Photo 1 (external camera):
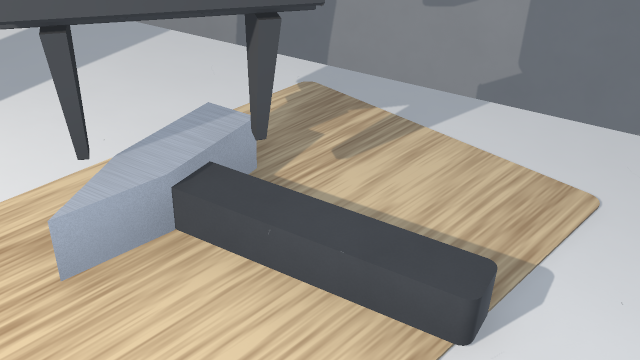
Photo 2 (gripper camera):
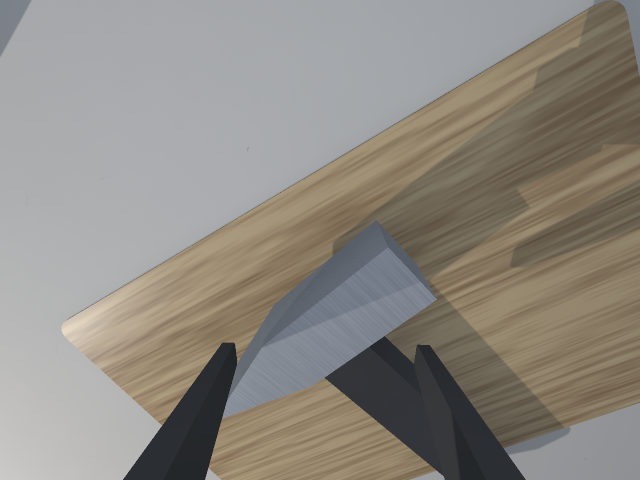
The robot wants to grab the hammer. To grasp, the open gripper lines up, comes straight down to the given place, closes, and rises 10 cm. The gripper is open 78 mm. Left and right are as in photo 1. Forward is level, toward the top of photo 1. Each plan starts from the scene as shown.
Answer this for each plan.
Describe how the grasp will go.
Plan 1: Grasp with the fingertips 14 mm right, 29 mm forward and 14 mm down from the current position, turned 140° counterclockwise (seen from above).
It swings in the fingers, since they grip too far from its center of mass.
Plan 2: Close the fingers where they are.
The fingers miss it, and close on air.
